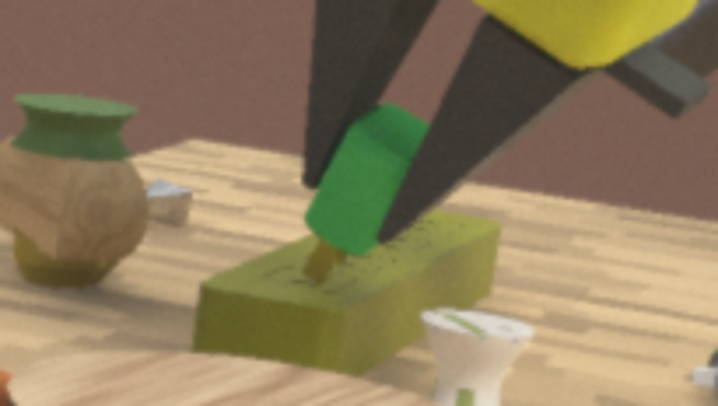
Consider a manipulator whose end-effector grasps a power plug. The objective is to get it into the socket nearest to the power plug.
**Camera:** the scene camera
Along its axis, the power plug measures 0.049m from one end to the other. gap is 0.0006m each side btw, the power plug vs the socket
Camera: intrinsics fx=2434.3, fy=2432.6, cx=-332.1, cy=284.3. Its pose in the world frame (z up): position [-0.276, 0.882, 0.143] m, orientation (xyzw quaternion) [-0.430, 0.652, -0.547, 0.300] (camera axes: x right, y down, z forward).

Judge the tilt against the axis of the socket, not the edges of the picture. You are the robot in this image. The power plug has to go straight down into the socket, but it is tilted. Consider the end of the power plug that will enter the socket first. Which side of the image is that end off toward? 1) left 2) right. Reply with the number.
1

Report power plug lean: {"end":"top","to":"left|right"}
{"end":"top","to":"right"}

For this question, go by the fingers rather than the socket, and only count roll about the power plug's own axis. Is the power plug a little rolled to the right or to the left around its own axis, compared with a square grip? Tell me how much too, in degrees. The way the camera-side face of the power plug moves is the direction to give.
Hard to tell from this view: probably between 7° left and 23° right. I'd look again from closer, or from another side.

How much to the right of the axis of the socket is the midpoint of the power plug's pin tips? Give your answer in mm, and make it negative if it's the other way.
2.8

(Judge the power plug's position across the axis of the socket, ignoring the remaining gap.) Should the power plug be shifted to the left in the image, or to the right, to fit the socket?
It should be shifted to the left.

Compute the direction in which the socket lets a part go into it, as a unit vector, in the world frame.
[0.00, 0.00, -1.00]

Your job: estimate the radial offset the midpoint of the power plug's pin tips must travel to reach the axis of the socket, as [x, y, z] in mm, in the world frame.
[3.0, 1.0, 0.0]

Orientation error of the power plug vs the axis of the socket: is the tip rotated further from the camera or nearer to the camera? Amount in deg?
Further, 25°

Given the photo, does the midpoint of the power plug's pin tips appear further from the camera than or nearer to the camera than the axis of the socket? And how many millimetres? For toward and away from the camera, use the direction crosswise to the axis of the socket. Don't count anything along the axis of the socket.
Unclear from this view: probably between 7.0 mm nearer and 14.0 mm further. A closer look or another angle would help.

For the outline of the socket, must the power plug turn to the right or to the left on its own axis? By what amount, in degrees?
Unclear from this view: probably between 24° left and 7° right. I'd look again from closer, or from another side.

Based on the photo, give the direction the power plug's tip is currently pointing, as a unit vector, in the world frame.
[0.49, -0.06, -0.87]

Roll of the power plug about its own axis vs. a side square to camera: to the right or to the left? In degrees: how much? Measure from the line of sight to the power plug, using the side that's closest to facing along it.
Can't tell exactly from this view: somewhere between 18° left and 12° right. A closer look or another angle would help.
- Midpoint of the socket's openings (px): (309, 278)
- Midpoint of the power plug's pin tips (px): (321, 269)
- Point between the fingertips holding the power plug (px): (351, 210)
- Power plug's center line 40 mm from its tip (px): (383, 157)
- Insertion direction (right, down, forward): [-0.08, 0.97, 0.22]
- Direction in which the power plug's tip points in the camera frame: [-0.23, 0.73, 0.64]
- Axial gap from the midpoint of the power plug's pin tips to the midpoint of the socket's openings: 3.3 mm
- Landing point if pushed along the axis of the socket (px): (319, 281)
